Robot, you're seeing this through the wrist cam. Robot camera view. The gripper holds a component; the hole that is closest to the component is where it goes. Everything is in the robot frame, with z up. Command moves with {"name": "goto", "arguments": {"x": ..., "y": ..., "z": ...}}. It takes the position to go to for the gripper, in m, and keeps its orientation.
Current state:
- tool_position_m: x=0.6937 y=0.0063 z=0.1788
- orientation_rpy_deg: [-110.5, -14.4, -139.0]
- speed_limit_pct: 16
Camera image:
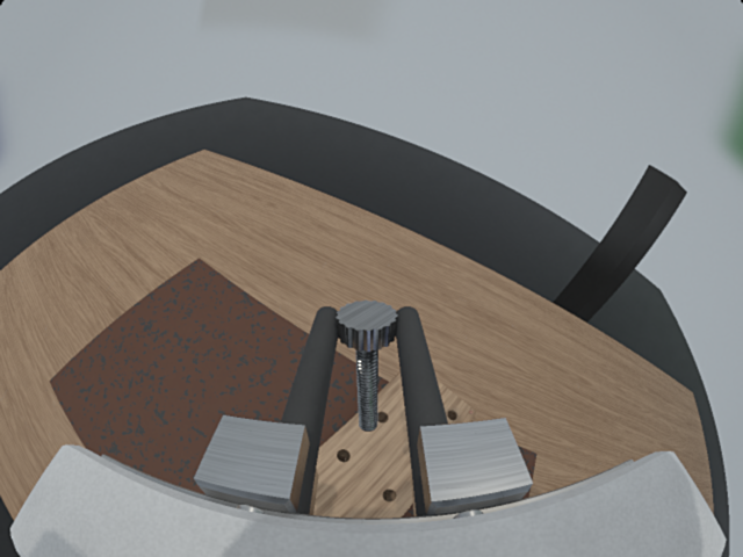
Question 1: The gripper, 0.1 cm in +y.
{"name": "goto", "arguments": {"x": 0.6937, "y": 0.0073, "z": 0.1788}}
